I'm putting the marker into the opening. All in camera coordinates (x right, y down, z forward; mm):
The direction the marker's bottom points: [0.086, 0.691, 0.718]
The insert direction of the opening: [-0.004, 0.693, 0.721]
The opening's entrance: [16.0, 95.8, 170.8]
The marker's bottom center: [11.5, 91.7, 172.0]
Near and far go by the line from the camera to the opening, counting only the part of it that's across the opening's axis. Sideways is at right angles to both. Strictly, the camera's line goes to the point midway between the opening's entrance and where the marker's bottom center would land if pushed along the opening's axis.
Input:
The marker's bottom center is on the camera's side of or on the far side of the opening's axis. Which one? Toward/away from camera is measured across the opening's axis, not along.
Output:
far side

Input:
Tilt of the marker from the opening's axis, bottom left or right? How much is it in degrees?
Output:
5 degrees right

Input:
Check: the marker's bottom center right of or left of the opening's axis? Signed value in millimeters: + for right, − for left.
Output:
-5.3
